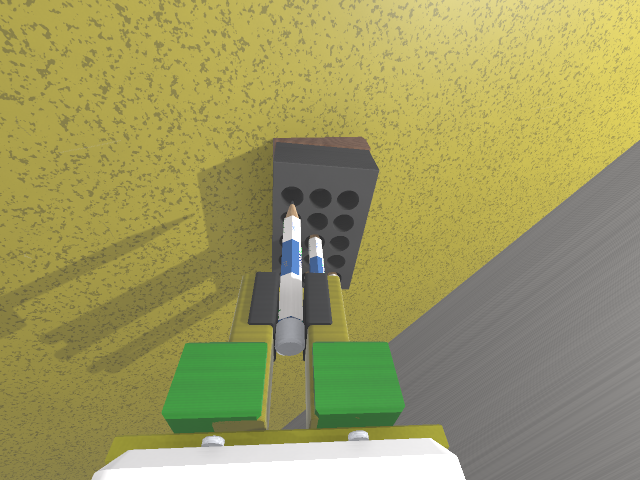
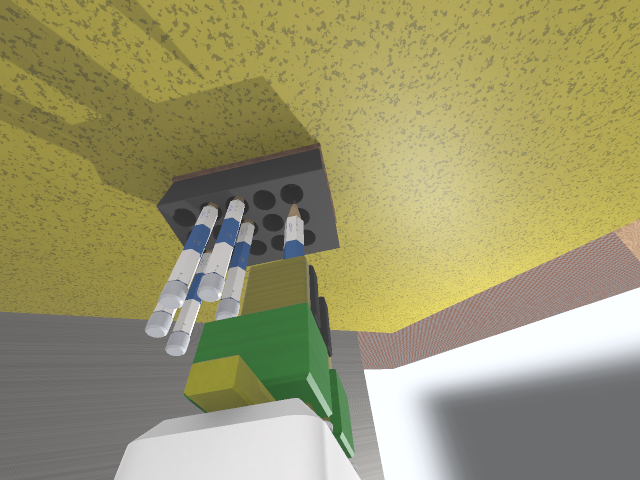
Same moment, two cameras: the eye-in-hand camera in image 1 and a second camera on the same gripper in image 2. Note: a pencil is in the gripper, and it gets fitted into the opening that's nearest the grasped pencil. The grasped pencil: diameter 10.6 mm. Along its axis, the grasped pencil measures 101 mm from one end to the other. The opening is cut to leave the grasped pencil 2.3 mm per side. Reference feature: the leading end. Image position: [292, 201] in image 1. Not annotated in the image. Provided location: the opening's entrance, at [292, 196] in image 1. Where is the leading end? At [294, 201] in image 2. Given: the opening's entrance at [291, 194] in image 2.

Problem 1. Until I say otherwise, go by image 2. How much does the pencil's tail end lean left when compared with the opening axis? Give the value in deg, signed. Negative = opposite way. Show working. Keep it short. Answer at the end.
Leading end at [294, 201]
50 mm back along its center line: [293, 254]
If it were straight, that would be at [293, 253]
The difference has a component of 0.2 px right
At about 2.05 px/mm, that's 0.2 / 2.05 = 0.1 mm
Its tail end leans asin(0.1 / 50) = 0° that way
So: 0
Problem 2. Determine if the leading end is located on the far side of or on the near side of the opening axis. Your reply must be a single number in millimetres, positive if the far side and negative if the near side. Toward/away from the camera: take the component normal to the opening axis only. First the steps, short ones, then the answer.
Image 2: leading end at [294, 201], opening at [291, 194]
Image 1: leading end at [292, 201], opening at [292, 196]
Let g be the gap along the axis, d the offset away from image 2's camera, and s the offset to the right in image 2
s ≈ 1.9 mm
In image 2 it looks 4.1 mm out along the axis: 0.49 g + 0.87 d - 0.01 s = 4.1
In image 1 it looks 0.2 mm across the axis (right is positive): 0.95 d + 0.31 s = 0.2
Solving: g = 9.1 mm, d = -0.4 mm
So: -0.4
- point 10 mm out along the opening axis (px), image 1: [291, 204]
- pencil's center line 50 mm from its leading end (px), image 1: [291, 253]
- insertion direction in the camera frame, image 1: [-0.06, -0.62, 0.78]
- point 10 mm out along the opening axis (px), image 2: [291, 202]
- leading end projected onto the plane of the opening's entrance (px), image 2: [294, 193]
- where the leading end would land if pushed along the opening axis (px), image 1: [292, 194]
